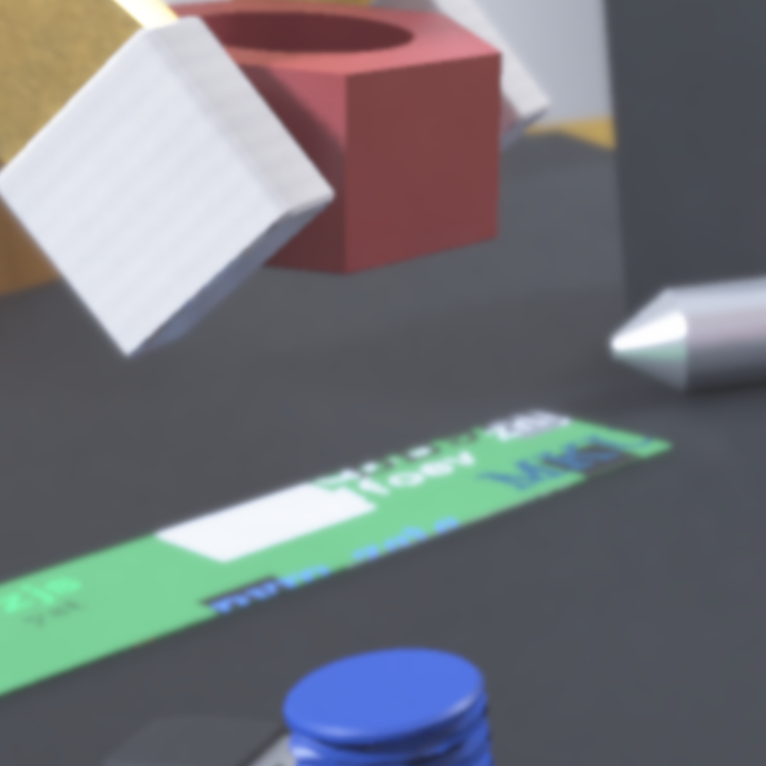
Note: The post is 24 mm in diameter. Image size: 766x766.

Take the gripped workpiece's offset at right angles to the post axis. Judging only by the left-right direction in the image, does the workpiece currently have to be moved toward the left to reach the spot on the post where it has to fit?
No
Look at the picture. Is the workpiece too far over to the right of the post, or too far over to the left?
left
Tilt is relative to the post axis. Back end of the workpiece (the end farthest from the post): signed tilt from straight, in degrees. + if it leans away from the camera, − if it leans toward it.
-5°
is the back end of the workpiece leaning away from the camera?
no
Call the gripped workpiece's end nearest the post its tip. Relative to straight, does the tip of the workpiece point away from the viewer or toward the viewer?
away
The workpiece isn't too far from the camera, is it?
Yes, it is.
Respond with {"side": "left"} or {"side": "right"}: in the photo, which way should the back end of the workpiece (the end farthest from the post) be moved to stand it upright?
{"side": "left"}
